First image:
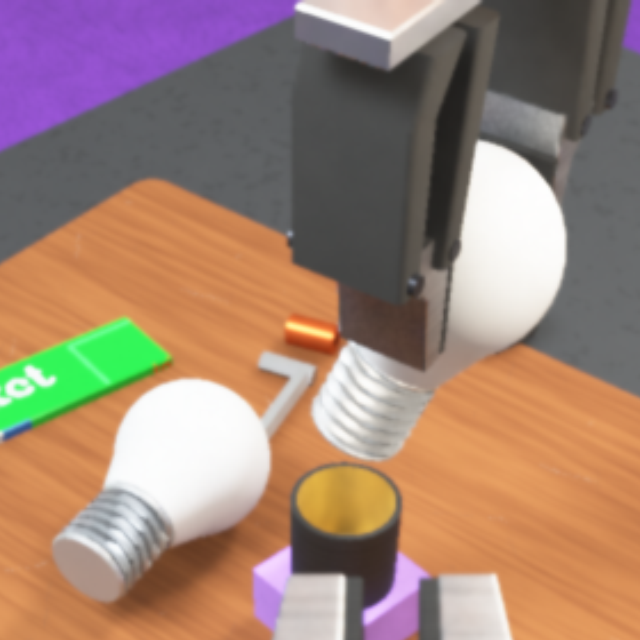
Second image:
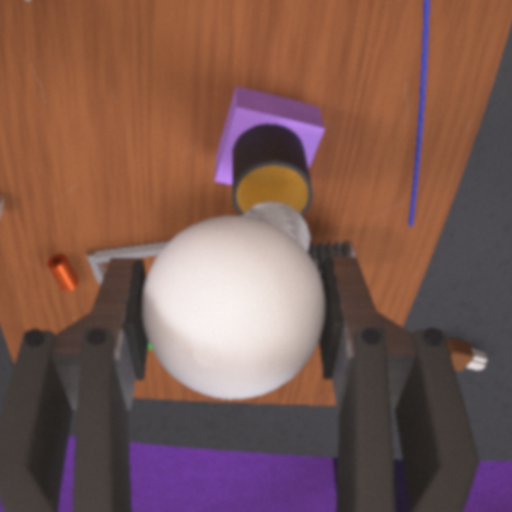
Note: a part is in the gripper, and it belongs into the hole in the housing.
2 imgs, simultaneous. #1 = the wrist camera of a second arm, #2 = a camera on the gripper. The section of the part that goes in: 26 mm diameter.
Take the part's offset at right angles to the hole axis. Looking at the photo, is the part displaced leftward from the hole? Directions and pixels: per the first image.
No

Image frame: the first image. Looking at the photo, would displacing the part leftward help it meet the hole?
Yes

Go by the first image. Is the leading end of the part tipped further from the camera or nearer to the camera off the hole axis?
nearer

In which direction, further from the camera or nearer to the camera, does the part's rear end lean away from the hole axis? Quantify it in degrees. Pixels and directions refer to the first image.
4° further

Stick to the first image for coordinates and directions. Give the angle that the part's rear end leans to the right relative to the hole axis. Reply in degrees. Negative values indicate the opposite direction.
24

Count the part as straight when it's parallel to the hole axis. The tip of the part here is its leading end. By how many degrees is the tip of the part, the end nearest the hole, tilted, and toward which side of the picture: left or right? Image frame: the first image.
24° to the left
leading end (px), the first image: (354, 429)
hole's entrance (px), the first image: (346, 499)
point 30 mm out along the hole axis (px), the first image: (350, 414)
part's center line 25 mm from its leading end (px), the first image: (398, 355)
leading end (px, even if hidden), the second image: (273, 234)
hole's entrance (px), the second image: (272, 195)
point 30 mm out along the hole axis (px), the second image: (277, 246)
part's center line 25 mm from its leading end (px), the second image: (258, 262)
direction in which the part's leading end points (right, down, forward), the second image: [0.27, -0.45, 0.85]
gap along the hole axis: 24.8 mm
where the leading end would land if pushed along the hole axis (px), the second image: (270, 193)
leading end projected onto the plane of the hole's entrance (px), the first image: (351, 499)

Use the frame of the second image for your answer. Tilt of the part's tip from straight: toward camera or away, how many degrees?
Away, 21°

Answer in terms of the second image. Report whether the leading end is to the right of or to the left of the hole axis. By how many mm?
0.8 mm left
